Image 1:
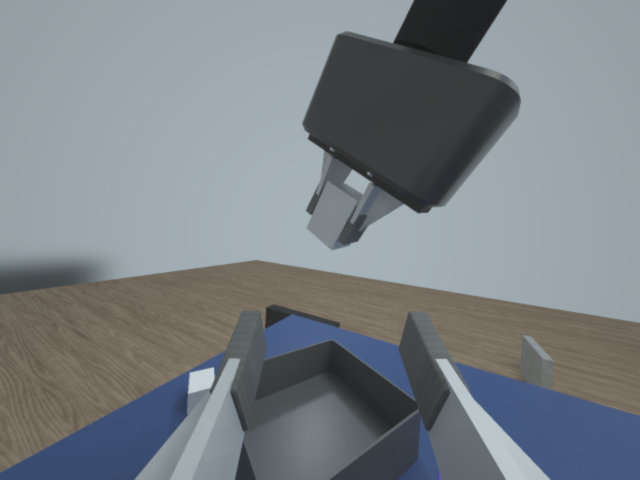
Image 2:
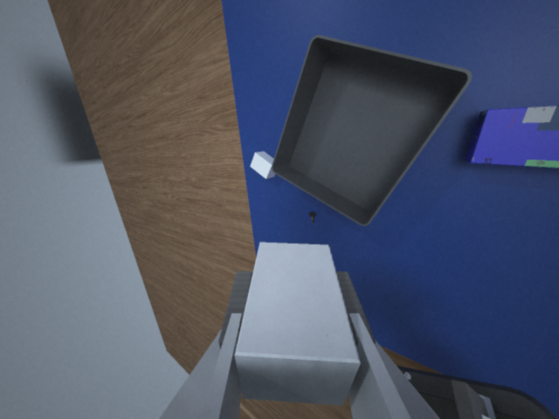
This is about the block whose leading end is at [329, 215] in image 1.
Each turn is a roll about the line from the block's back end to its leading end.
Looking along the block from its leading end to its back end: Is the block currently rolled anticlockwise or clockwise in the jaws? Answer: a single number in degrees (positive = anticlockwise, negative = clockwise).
3
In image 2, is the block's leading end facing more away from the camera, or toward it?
away
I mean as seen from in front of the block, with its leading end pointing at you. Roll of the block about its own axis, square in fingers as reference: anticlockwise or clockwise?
anticlockwise
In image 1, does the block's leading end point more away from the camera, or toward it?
toward
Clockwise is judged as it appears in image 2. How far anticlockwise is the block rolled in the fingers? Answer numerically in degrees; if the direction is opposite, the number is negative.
-3
